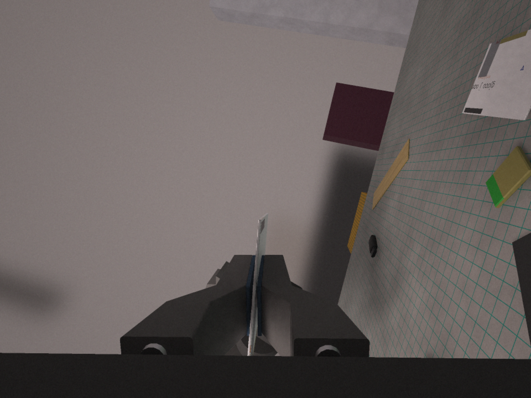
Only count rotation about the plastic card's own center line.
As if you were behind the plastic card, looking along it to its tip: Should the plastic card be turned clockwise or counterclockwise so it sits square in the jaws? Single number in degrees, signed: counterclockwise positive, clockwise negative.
+5
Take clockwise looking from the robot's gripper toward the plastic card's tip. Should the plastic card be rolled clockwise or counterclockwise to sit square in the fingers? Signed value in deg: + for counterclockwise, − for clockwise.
+5
